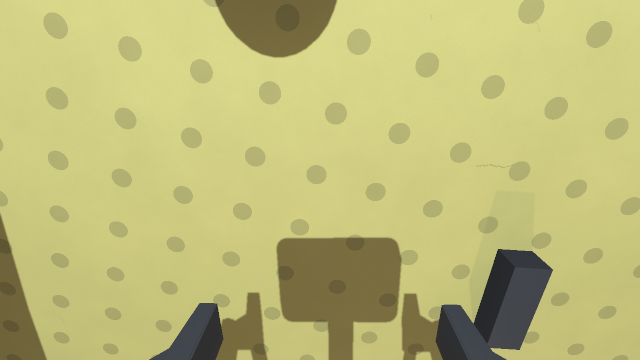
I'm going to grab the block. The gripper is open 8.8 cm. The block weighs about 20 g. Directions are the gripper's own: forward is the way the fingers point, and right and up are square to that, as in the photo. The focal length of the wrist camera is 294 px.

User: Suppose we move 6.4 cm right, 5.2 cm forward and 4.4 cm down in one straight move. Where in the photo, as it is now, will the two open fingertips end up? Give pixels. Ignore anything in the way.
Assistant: (360, 309) and (504, 310)

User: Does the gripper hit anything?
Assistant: Yes

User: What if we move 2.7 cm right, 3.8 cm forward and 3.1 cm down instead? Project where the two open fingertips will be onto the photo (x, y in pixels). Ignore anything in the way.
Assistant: (298, 310) and (456, 311)

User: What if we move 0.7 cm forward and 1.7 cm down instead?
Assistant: (230, 337) and (427, 339)

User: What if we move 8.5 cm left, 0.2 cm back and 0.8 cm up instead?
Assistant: (6, 307) and (224, 309)

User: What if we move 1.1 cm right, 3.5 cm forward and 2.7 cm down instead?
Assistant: (268, 308) and (429, 309)
